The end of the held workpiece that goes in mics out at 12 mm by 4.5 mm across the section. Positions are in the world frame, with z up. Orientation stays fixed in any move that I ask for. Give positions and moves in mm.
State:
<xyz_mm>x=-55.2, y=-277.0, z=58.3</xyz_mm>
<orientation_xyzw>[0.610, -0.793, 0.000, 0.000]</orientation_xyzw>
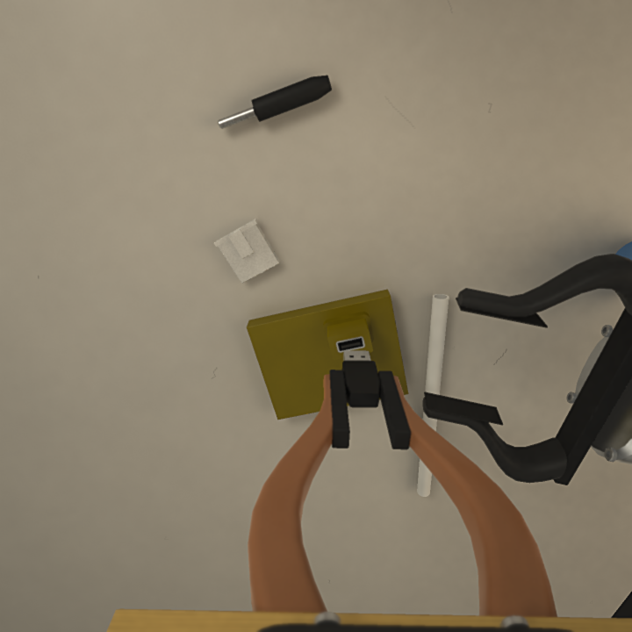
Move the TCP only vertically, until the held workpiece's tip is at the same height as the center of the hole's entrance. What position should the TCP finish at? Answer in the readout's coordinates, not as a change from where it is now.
x=-55.2, y=-277.0, z=47.7

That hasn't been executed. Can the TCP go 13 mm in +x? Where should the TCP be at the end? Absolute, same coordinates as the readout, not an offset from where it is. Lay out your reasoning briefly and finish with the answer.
Now at x=-55.2, y=-277.0, z=58.3
Move by x=13.0, y=0.0, z=0.0
x: -55.2 + 13.0 = -42.2
y: -277.0 + 0.0 = -277.0
z: 58.3 + 0.0 = 58.3
Final answer: x=-42.2, y=-277.0, z=58.3
